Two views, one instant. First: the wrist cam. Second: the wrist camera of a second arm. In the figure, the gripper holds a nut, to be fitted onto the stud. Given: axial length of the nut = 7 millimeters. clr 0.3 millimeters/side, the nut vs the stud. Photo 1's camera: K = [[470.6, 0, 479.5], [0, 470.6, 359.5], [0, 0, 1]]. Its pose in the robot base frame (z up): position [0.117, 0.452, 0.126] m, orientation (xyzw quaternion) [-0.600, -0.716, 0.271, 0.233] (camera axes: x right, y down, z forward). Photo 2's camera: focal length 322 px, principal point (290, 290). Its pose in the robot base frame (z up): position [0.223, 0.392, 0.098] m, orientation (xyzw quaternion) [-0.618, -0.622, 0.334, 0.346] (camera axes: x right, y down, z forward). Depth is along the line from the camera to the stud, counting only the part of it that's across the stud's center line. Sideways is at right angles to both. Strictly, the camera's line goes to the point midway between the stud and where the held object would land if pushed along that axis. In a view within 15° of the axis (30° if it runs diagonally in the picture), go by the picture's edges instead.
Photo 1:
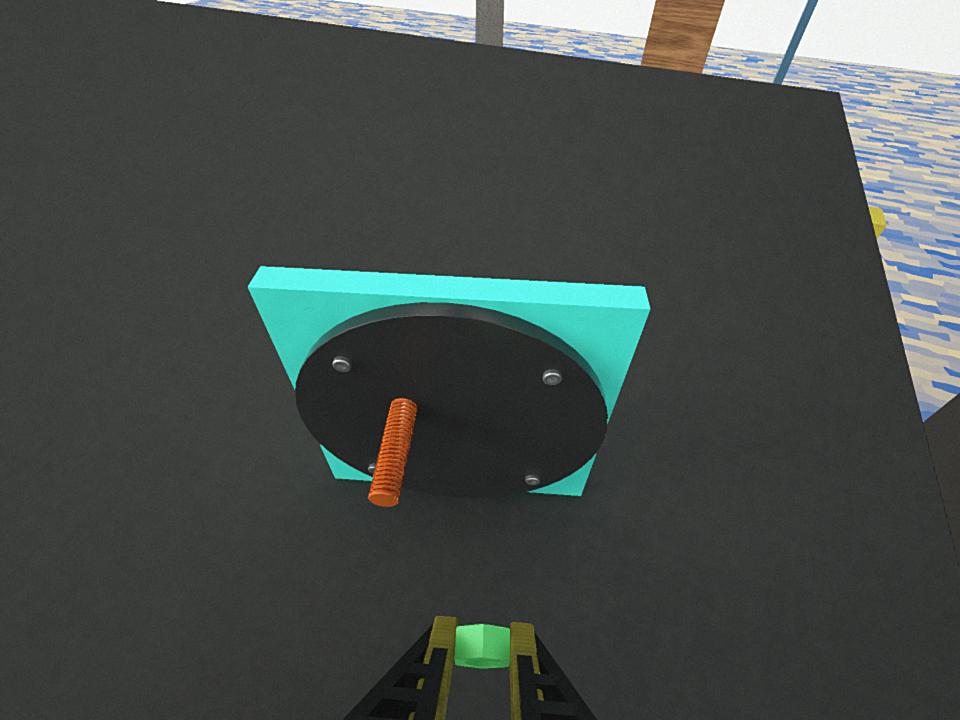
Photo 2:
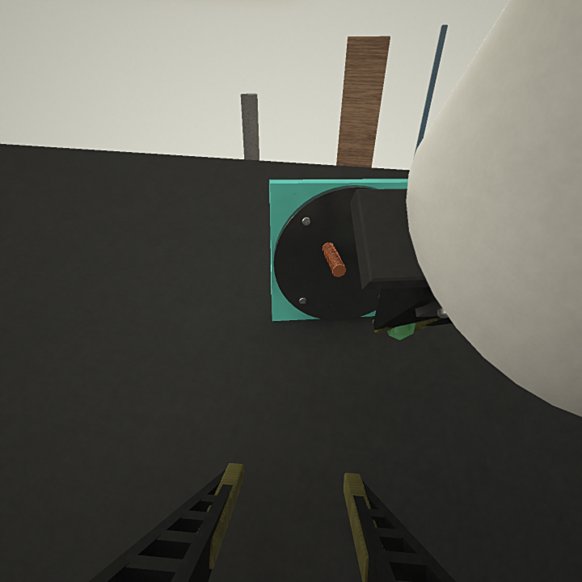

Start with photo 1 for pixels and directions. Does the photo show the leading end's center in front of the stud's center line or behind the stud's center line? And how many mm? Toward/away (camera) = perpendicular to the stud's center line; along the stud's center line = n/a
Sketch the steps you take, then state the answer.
Photo 1: leading end at (482, 630), stud at (383, 500)
Photo 2: leading end at (397, 320), stud at (339, 271)
Let g be the gap along the axis, d the offset away from photo 1's camera, and s the offset to the right in photo 1
s ≈ 29.0 mm
In photo 1 it looks 25.9 mm out along the axis: 0.91 g + 0.4 d - 0.05 s = 25.9
In photo 2 it looks 16.2 mm across the axis (right is positive): -0.55 d + 0.83 s = 16.2
Solving: g = 23.8 mm, d = 14.3 mm
Answer: 14.3 mm behind
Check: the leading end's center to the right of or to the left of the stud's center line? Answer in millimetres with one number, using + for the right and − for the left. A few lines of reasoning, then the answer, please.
Leading end at (482, 630), stud at (383, 500)
Gap along the axis ≈ 23.6 mm
Pushed straight on, it lands at (488, 535)
Its miss has a component of 109.1 px to the right
Scale that way ≈ 3.76 px/mm
Offset = 109.1 / 3.76 = 29.0 mm
Answer: 29.0
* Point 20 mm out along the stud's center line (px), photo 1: (364, 584)
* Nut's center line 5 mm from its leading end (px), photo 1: (482, 654)
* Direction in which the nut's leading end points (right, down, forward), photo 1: [0.03, -0.75, 0.66]
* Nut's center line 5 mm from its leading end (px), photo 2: (401, 326)
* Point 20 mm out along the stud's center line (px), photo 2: (348, 290)
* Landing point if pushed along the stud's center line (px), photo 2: (381, 296)
